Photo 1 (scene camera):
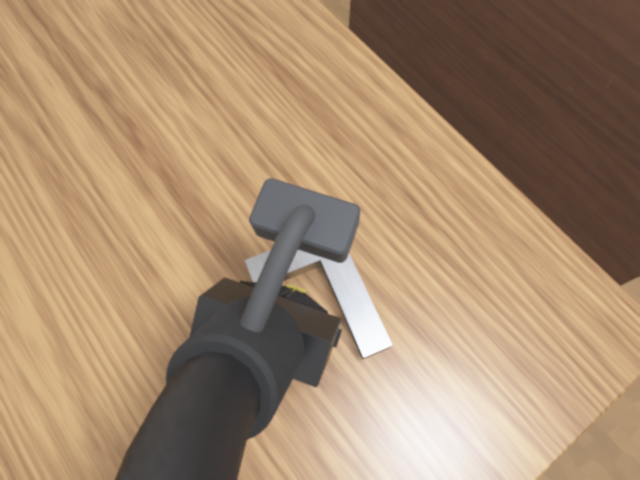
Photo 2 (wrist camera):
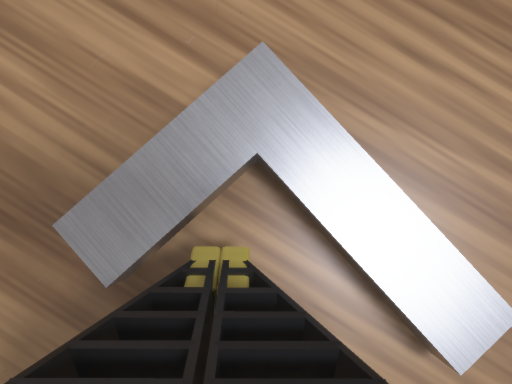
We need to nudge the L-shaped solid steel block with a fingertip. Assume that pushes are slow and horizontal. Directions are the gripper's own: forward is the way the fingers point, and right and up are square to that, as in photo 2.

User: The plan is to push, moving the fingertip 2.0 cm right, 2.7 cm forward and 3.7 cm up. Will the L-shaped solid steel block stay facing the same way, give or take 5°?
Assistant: No

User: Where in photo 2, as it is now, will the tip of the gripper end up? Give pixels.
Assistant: (284, 122)

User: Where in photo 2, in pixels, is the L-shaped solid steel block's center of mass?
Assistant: (285, 200)
